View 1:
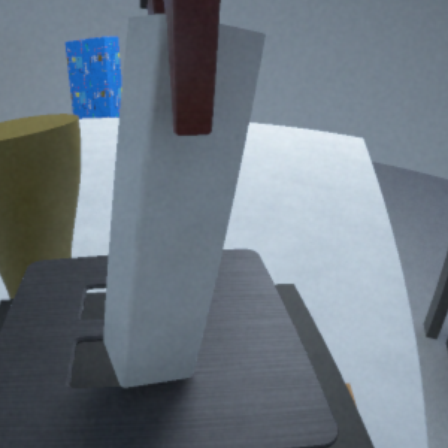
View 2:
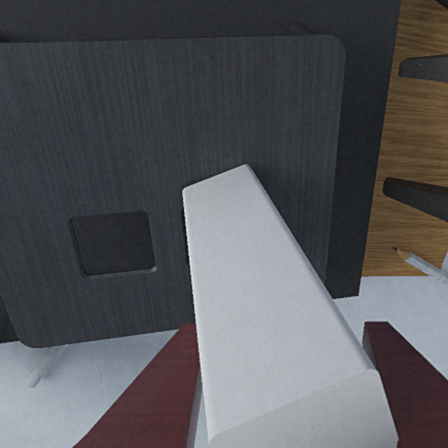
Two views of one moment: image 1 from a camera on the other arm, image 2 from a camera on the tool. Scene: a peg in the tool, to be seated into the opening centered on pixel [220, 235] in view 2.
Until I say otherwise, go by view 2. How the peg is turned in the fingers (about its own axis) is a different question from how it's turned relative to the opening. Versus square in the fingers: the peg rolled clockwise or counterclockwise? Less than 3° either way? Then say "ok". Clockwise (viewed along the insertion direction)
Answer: Counterclockwise

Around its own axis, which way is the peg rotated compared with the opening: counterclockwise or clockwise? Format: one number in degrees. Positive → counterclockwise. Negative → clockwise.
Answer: 17

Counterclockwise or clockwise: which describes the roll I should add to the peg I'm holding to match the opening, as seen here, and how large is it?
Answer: Clockwise, 17°.

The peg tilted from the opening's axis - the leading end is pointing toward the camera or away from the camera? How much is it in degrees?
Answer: Away, 9°

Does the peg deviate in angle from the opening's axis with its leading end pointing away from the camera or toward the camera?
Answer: Away

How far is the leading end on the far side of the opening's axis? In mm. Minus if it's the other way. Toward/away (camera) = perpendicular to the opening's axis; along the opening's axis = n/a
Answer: -13

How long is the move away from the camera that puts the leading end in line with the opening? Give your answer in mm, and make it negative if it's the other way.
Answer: 13
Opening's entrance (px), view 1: (108, 359)
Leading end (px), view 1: (147, 356)
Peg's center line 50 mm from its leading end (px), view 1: (166, 221)
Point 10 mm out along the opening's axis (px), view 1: (105, 336)
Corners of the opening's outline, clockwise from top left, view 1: (76, 338), (145, 334), (146, 383), (68, 386)
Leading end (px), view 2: (227, 207)
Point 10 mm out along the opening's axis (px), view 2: (223, 250)
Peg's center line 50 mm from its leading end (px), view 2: (252, 276)
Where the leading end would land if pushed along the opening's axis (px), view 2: (226, 203)
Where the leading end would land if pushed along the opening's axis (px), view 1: (147, 362)

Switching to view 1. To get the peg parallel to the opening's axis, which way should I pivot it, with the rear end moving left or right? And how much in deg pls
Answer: Left, 9°

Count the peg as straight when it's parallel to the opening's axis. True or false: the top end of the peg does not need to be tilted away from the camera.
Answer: False

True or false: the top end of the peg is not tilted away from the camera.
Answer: True
